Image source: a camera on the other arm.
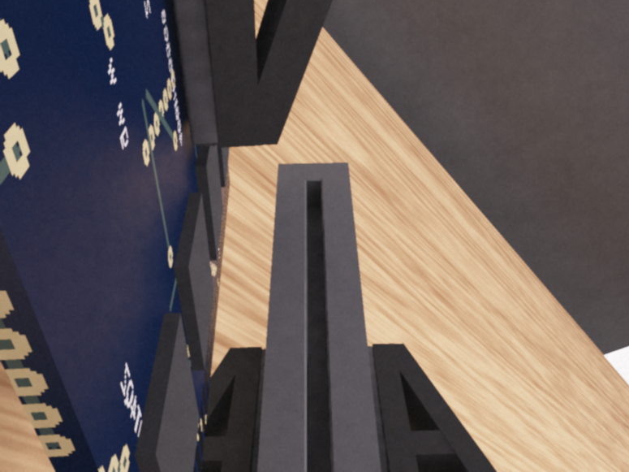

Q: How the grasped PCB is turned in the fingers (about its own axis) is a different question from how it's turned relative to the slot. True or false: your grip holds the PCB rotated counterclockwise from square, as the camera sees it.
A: False
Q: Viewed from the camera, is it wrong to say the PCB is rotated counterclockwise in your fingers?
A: Yes
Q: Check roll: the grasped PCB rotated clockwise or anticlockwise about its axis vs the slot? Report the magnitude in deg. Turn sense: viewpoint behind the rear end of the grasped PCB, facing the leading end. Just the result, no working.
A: Anticlockwise, 3°
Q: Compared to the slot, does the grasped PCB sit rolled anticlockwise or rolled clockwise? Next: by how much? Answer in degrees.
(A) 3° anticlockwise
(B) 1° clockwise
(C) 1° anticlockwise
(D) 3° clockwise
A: A
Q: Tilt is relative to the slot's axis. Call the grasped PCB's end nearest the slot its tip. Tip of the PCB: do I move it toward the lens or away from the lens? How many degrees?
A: Away from the lens, 4°
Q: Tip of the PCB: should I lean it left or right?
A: Right.
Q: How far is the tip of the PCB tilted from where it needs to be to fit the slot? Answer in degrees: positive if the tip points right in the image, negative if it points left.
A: -3°
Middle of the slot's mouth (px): [316, 333]
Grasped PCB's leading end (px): [208, 329]
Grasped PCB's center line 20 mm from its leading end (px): [187, 177]
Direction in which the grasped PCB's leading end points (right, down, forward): [-0.03, 0.80, 0.59]
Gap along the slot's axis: 3.4 mm
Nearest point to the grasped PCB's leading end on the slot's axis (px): [316, 315]
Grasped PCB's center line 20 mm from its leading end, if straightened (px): [175, 187]
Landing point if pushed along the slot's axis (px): [212, 347]
